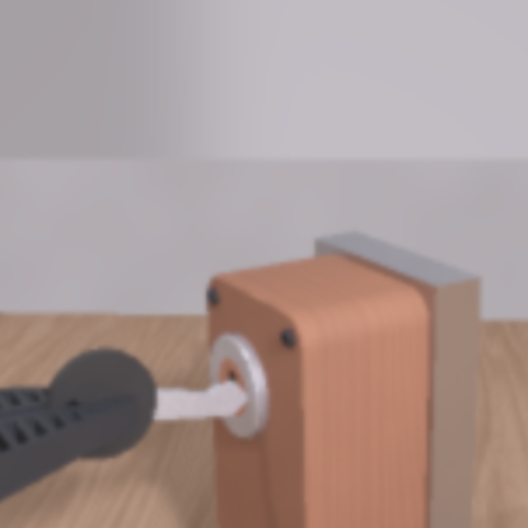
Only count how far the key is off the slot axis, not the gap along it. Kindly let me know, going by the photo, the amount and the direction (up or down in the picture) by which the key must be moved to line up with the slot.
Up, 3 mm

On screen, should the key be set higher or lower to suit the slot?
higher

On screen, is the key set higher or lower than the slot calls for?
lower

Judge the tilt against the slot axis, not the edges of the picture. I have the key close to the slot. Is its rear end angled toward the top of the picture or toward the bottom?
Top

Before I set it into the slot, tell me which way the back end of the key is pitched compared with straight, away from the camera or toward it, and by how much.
Toward the camera by 4.5°

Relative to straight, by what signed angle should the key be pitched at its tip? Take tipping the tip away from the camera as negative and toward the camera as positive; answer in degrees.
+4.5°

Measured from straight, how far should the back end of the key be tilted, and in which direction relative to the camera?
4.5°, away from the camera

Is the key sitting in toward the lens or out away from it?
in

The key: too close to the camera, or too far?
Too close
